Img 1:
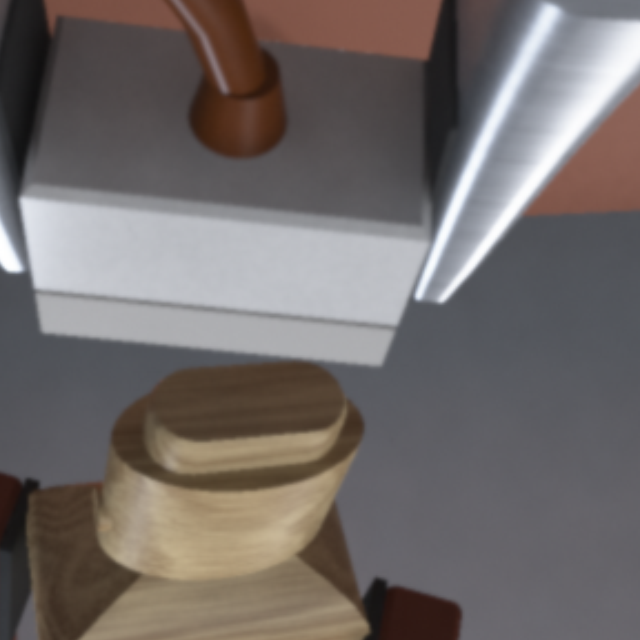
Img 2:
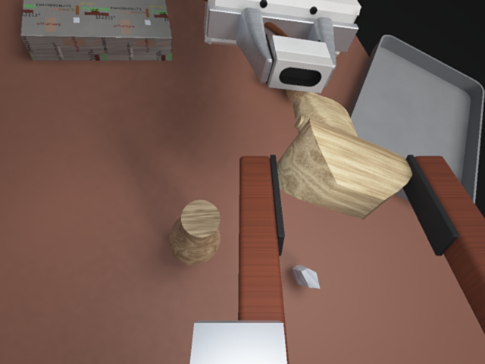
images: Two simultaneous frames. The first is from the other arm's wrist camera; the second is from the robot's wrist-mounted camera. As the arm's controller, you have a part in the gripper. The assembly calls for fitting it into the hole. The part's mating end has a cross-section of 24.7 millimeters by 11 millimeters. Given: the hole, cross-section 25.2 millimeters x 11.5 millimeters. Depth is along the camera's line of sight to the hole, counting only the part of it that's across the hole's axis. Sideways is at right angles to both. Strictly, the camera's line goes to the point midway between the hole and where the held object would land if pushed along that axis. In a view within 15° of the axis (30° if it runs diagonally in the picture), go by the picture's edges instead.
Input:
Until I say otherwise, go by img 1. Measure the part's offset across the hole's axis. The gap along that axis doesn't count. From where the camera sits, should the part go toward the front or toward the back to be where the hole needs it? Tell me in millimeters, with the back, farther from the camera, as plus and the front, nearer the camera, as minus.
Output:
+2.1 mm
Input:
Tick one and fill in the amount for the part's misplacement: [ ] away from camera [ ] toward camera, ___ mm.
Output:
Toward camera, 2.1 mm
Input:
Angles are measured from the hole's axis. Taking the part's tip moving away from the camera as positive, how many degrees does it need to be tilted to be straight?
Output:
-9°
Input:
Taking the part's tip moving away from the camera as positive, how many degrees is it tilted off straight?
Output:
9°
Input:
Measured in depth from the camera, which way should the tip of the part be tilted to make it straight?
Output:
Toward the camera
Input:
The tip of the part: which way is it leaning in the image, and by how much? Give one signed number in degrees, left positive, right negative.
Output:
-4°
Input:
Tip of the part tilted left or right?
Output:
Right
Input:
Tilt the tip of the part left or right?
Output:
Left
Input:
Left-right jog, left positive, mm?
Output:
5.4 mm
